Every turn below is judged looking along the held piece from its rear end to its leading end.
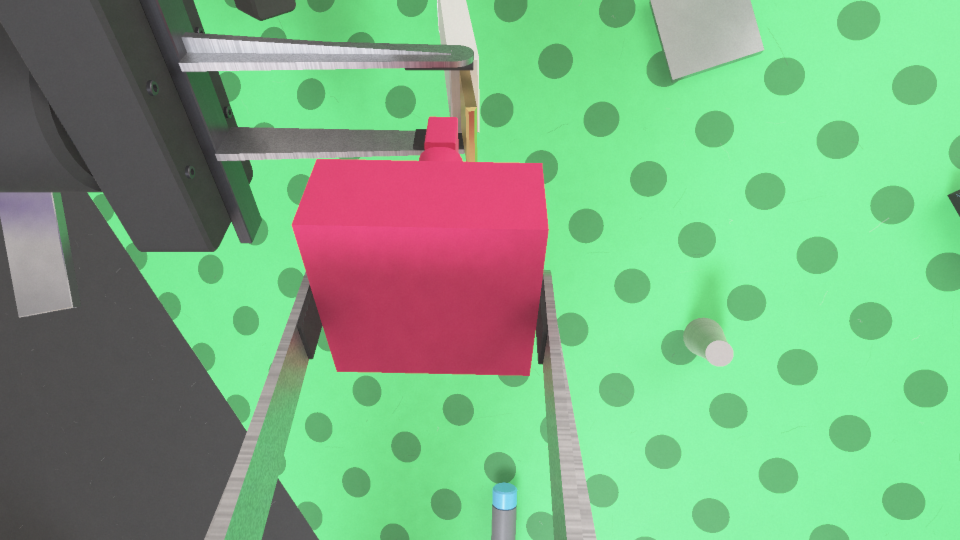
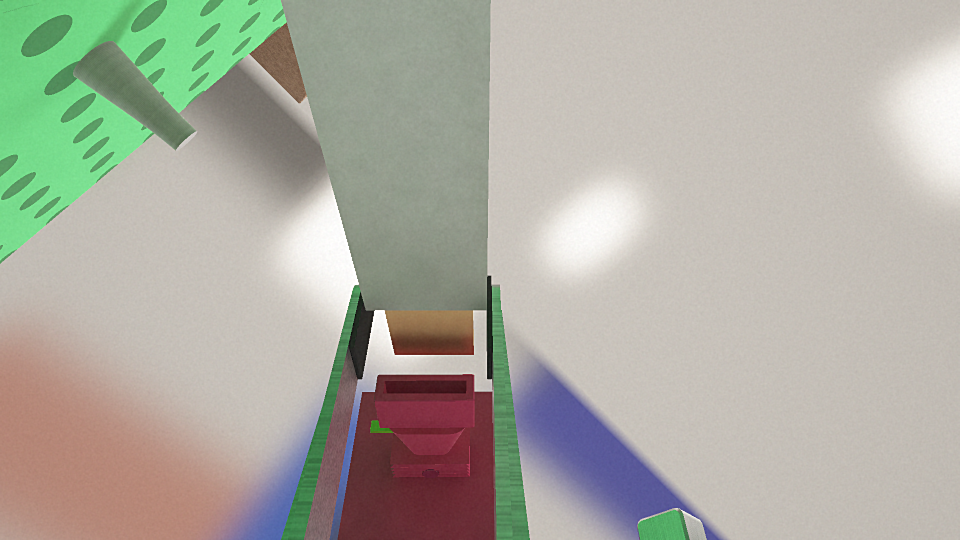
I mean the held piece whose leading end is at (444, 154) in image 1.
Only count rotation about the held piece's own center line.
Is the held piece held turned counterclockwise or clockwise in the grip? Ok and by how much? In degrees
0 degrees
